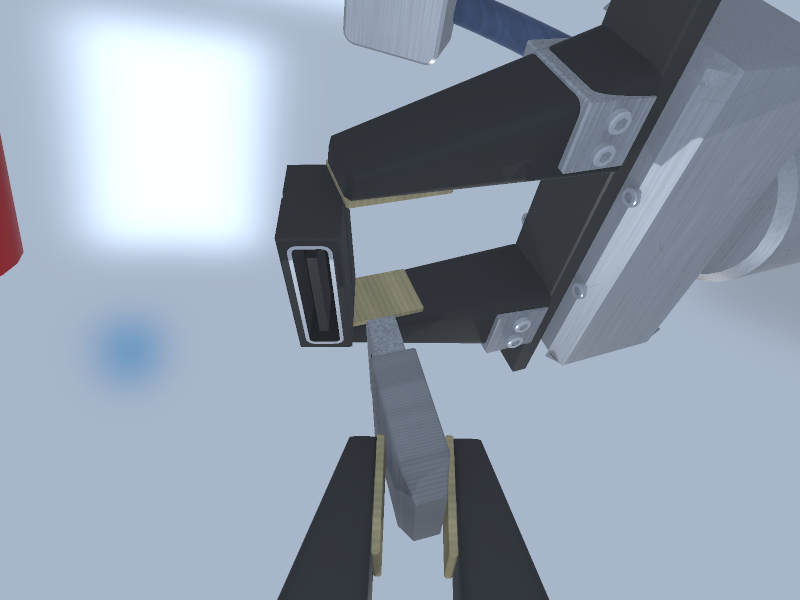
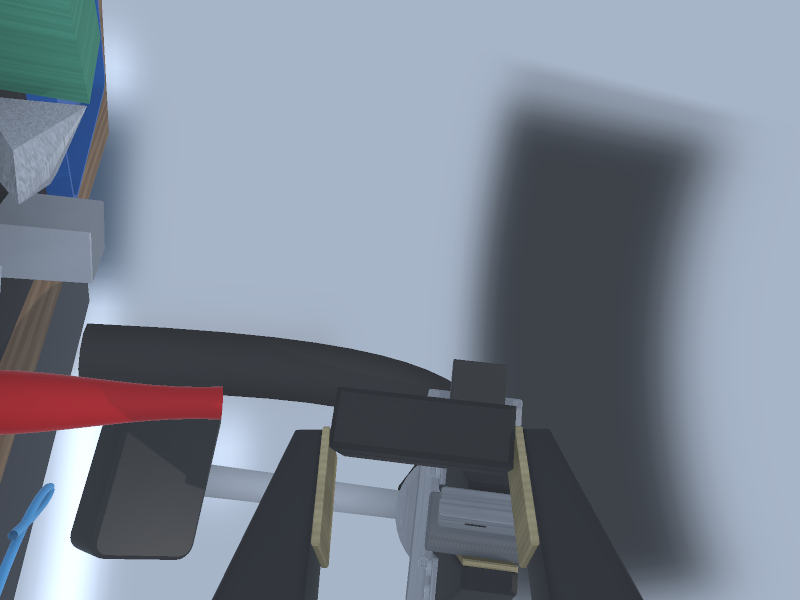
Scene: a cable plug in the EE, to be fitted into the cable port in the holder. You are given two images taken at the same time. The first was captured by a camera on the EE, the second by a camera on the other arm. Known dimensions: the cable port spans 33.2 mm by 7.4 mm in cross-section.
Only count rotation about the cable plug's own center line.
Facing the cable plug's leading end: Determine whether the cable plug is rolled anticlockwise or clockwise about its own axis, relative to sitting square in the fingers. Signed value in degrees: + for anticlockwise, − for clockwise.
0
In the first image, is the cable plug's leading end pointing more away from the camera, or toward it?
Away
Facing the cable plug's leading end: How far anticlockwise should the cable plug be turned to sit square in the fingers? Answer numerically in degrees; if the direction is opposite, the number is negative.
0
